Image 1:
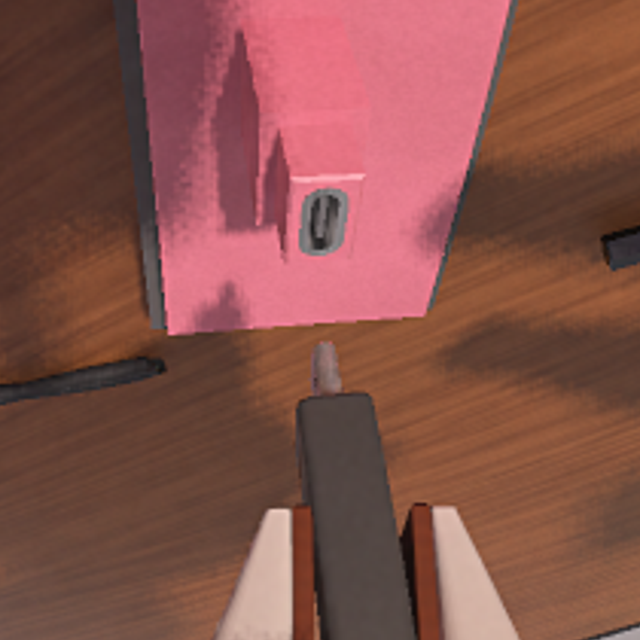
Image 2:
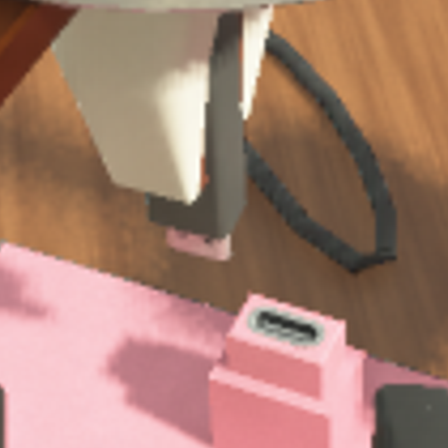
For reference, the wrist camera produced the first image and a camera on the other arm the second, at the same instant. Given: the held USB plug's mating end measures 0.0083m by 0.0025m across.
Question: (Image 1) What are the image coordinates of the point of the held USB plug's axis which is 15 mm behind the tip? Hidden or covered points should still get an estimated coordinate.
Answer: (343, 486)
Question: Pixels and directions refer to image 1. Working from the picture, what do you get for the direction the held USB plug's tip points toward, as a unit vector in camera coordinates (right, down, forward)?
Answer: [-0.05, -0.86, 0.50]
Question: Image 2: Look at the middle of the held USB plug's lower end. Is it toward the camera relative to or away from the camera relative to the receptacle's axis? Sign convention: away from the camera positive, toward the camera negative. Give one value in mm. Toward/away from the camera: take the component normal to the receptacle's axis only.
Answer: 5.9
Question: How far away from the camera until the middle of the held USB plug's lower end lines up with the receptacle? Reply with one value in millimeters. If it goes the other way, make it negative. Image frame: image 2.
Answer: -5.9
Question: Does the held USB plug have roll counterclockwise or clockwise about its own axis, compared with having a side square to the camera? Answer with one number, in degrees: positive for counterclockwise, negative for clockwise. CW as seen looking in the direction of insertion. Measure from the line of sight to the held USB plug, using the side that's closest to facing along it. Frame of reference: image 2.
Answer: -25
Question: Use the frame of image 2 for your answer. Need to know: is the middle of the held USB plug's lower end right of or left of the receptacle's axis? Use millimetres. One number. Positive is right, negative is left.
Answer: -10.4
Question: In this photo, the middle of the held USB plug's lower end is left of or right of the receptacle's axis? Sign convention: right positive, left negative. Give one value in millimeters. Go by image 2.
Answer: -10.4
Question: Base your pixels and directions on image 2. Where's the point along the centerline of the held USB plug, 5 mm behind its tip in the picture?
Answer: (198, 222)
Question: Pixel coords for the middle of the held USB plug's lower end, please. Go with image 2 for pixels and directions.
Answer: (200, 248)
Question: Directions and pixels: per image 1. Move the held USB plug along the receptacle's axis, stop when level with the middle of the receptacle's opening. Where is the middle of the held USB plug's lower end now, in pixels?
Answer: (308, 292)
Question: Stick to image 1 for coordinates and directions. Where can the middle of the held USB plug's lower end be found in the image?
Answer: (321, 362)
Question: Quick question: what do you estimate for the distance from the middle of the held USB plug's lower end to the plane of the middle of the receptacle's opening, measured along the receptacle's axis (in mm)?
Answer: 9.7
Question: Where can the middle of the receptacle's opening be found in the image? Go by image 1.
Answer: (323, 223)
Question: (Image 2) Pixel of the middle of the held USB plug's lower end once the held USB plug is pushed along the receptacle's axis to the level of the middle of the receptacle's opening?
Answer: (204, 297)
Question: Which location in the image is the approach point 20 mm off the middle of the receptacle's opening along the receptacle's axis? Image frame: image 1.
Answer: (357, 385)
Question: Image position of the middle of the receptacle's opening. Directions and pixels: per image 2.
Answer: (285, 327)
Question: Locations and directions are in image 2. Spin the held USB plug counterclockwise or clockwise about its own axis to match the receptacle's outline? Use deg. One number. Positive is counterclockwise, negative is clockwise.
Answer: -3
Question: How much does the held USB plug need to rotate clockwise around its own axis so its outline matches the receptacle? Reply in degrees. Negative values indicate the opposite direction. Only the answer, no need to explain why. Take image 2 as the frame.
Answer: 3
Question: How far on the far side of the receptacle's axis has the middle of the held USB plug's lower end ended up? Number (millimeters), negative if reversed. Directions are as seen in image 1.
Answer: 11.5
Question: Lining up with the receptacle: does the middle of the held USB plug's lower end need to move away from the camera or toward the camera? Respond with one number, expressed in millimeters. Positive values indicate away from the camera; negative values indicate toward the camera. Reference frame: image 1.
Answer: -11.5
